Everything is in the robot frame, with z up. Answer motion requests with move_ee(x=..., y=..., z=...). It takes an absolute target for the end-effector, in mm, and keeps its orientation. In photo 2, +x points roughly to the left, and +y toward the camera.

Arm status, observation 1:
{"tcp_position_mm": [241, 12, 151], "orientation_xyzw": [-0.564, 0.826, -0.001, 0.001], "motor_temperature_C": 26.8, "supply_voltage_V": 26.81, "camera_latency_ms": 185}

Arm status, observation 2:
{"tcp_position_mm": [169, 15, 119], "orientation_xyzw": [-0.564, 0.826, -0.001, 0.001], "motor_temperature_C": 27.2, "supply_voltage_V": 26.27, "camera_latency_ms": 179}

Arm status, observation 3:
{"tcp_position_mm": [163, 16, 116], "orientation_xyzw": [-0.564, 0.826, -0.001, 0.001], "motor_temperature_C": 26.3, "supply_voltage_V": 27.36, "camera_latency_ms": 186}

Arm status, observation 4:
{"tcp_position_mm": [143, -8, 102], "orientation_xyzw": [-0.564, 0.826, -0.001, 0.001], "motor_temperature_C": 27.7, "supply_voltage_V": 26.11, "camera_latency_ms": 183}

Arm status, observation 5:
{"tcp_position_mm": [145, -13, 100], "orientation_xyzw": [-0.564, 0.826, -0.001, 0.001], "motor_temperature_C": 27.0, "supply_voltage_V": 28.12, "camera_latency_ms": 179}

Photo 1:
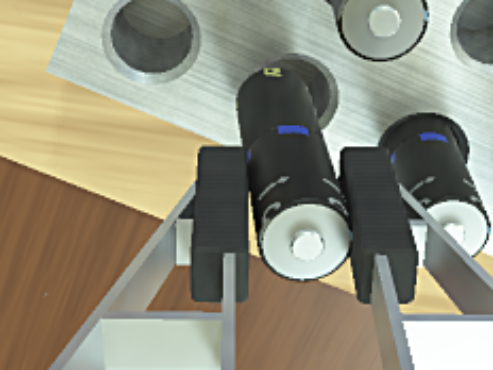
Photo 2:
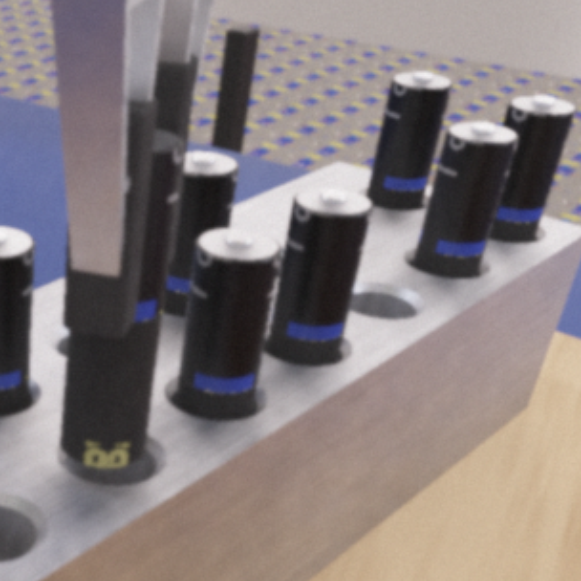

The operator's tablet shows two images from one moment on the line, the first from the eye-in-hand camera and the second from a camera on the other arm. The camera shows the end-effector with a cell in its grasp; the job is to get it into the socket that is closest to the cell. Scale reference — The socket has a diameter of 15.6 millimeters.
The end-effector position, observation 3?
[163, 16, 116]

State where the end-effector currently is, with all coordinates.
[145, -13, 100]

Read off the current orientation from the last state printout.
[-0.564, 0.826, -0.001, 0.001]

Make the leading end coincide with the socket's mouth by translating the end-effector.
move_ee(x=143, y=-16, z=97)

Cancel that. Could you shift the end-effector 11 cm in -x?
move_ee(x=35, y=-13, z=100)
